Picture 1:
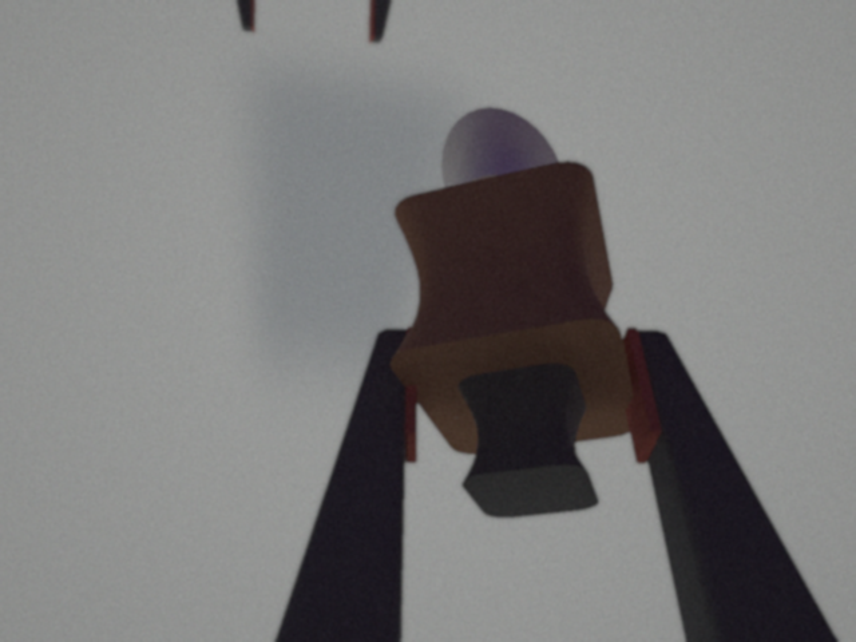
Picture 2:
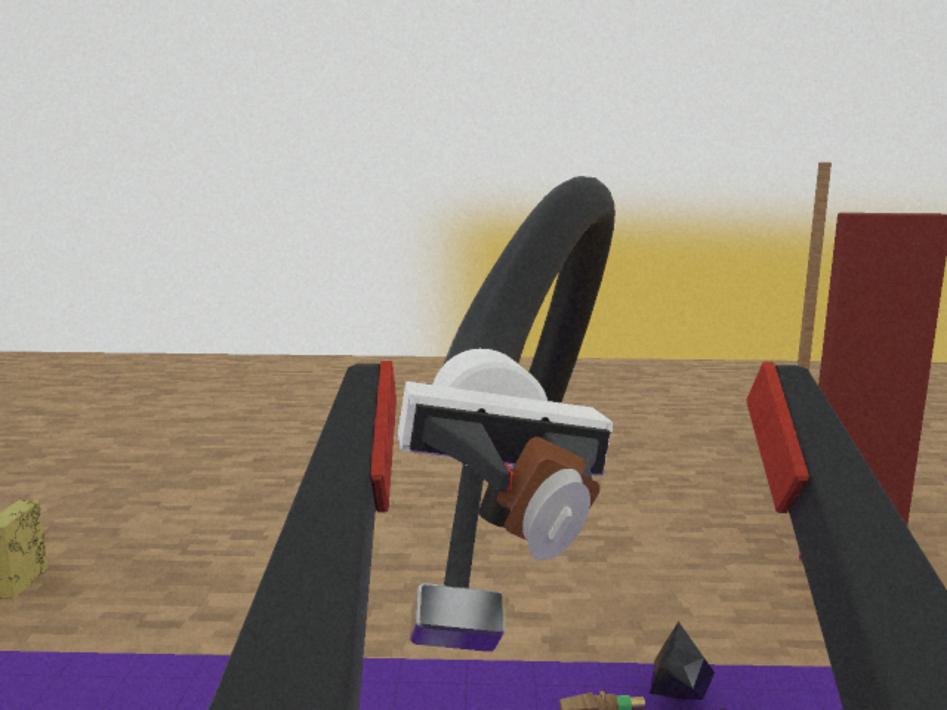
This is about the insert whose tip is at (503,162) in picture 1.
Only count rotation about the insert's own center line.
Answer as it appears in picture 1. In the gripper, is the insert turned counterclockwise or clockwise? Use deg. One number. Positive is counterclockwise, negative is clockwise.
18
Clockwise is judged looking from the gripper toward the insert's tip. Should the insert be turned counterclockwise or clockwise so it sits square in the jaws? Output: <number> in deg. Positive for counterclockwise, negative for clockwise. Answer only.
-18
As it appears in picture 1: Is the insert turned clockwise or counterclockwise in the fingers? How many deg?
Counterclockwise, 18 deg
